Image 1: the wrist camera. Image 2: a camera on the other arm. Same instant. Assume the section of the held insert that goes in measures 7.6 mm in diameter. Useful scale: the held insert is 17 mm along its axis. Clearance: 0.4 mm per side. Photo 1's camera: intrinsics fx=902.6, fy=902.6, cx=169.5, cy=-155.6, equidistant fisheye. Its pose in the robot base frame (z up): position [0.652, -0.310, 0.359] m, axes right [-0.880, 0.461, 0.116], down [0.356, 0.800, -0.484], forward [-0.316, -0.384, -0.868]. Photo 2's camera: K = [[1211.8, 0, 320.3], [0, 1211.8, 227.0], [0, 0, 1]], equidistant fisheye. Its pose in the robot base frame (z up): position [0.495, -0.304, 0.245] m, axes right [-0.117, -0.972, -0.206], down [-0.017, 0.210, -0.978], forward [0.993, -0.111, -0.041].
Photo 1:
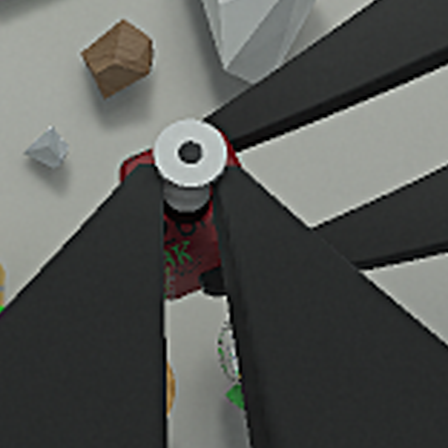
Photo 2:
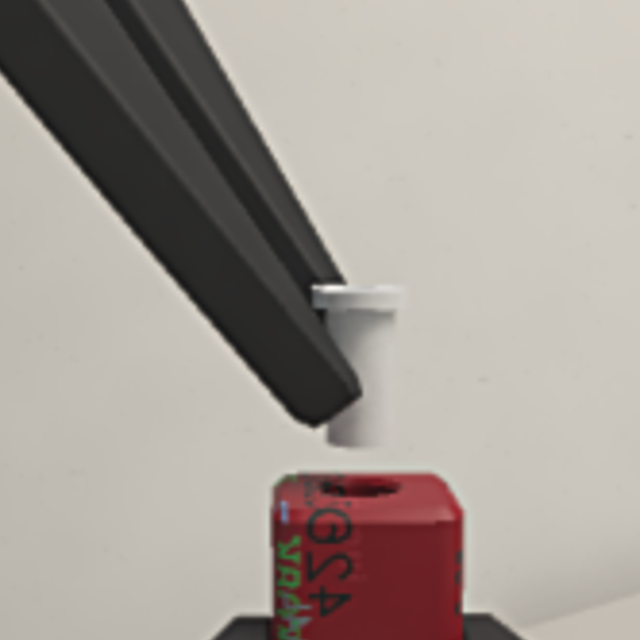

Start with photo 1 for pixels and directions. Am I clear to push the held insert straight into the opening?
Yes. It's lined up and straight, so push it straight in.
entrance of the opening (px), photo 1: [185, 198]
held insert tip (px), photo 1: [186, 189]
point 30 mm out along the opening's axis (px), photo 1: [192, 132]
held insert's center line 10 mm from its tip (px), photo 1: [188, 168]
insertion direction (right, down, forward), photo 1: [-0.02, 0.64, 0.77]
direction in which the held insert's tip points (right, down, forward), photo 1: [-0.02, 0.64, 0.77]
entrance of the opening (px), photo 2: [359, 486]
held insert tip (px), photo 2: [359, 442]
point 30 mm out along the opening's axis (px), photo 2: [360, 217]
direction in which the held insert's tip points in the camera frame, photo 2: [0.00, 1.00, 0.02]
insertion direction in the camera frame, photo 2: [0.00, 1.00, 0.02]
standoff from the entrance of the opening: 5.1 mm
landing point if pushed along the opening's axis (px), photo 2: [359, 486]
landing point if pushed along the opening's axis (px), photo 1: [185, 198]
